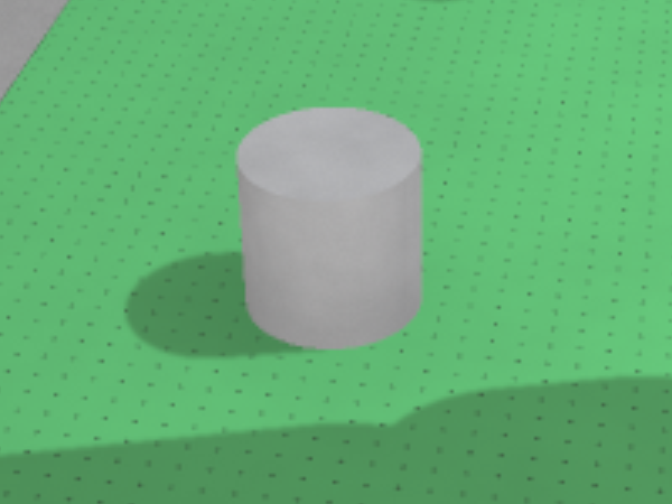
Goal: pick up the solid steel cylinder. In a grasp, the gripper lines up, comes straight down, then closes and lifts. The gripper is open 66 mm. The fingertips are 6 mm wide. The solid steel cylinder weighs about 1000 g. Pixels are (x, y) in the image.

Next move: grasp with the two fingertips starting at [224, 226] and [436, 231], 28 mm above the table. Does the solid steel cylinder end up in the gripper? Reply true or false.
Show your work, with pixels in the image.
Way in: clear.
The fingers overlap it by 26 mm from their tips.
Width at the pads: 55 mm
Once gripped, the pads press on it head-on.
Weight: about 1000 g
Center of mass: [331, 226], 3 mm horizontally from the middle of where it's gripped
The pads can hold that.
Answer: true
